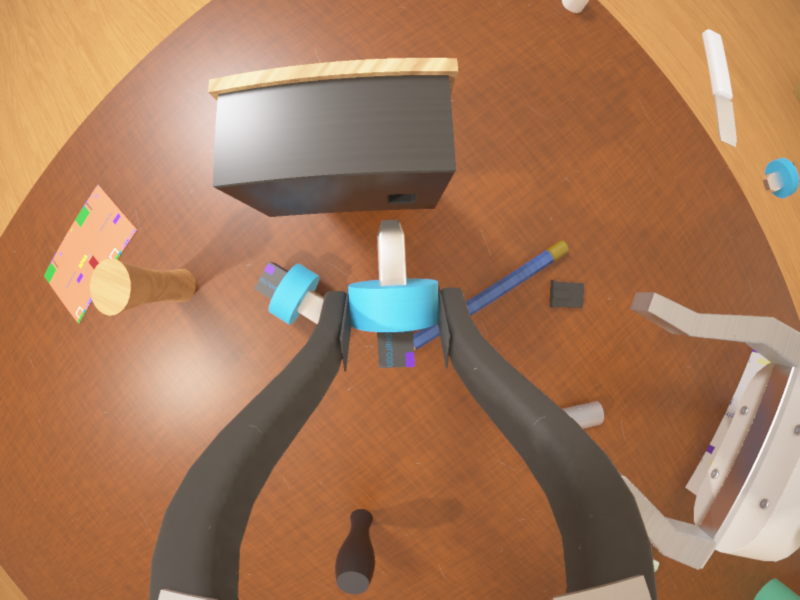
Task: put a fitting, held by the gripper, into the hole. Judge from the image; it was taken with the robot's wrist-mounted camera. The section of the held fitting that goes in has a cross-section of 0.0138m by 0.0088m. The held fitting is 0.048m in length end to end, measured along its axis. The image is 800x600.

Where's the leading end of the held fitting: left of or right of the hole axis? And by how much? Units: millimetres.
left, 4.3 mm

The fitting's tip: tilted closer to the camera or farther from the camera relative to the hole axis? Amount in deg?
closer, 5.9°

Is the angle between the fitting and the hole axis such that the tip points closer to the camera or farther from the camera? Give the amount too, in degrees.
closer, 5.9°

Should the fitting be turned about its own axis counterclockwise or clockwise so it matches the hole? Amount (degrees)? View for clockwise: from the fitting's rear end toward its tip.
0.0°

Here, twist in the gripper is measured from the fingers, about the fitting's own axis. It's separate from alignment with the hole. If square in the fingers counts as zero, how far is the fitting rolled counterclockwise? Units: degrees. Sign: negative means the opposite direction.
-0.1
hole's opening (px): (402, 198)
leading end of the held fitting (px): (390, 220)
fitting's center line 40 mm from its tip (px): (395, 338)
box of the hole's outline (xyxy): [388, 193, 417, 203]
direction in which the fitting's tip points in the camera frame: [-0.05, -0.99, -0.15]
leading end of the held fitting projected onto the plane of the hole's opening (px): (389, 198)
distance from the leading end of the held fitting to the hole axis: 4.4 mm
